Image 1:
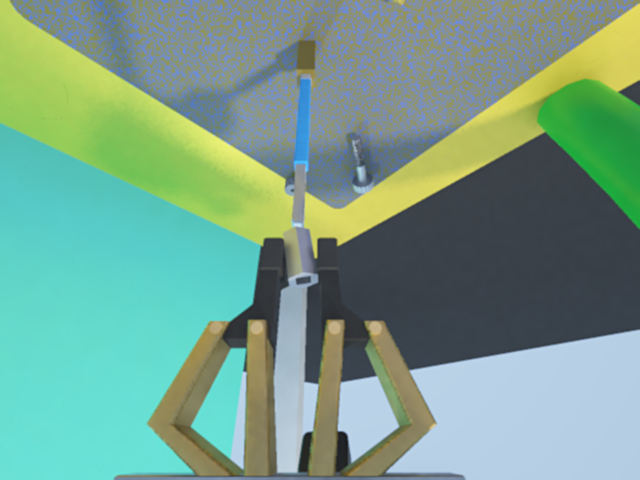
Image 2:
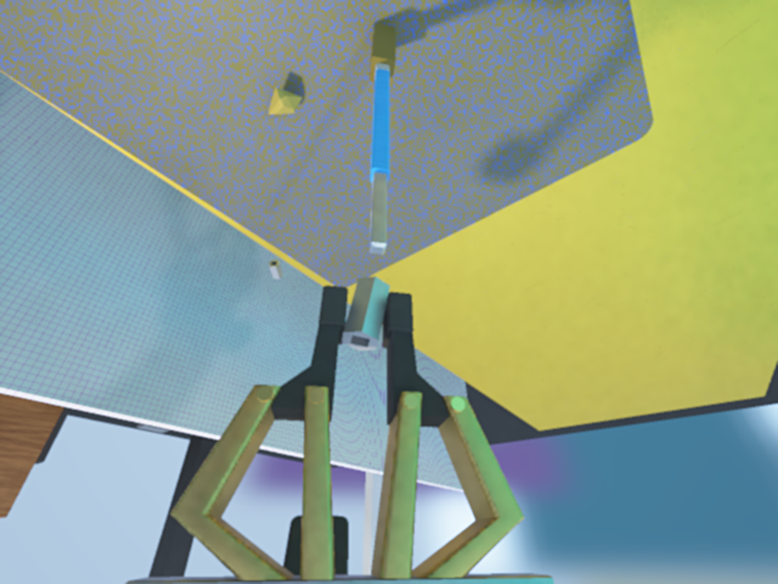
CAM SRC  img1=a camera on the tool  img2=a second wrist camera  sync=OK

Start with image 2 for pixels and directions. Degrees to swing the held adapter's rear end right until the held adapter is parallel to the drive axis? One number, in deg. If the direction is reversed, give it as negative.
9
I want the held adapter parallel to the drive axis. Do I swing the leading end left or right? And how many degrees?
9° left
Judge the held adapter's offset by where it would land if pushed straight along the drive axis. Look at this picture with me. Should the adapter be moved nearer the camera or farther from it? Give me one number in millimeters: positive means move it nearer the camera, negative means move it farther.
+8.5 mm
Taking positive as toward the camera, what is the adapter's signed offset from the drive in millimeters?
-8.5 mm
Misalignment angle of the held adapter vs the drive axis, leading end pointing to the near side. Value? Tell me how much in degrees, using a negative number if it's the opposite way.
-1
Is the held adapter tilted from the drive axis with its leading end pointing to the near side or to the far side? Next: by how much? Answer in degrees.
1° to the far side
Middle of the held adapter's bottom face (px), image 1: x=296, y=234
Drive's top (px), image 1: x=297, y=226
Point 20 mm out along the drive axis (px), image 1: x=296, y=257
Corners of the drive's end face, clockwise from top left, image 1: x=292, y=222, x=302, y=222, x=302, y=228, x=293, y=228
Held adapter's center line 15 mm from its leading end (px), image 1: x=300, y=260
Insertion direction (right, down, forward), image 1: [0.00, -0.82, 0.58]
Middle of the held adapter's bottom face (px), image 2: x=373, y=286
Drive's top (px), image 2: x=377, y=250
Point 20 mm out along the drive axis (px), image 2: x=376, y=290
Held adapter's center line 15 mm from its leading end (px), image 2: x=365, y=317
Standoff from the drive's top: 1.22 cm
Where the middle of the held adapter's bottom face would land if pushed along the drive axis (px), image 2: x=373, y=263
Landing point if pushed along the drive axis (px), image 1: x=297, y=215
